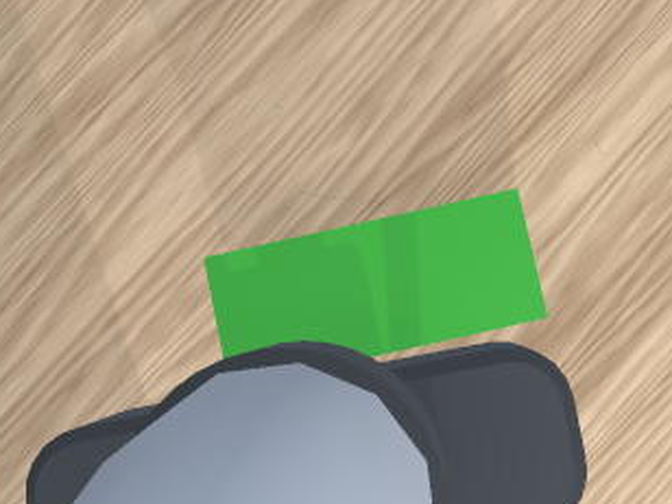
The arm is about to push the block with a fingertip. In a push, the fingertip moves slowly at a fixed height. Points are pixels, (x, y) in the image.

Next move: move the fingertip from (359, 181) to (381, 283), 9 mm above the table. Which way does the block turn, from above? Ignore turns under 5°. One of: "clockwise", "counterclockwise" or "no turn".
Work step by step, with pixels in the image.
In the image, it goes mostly down.
The center of mass is at (379, 288).
The push's line passes through the center of mass.
Pushing down, through the center of mass, slides it with almost no turn.
Answer: no turn
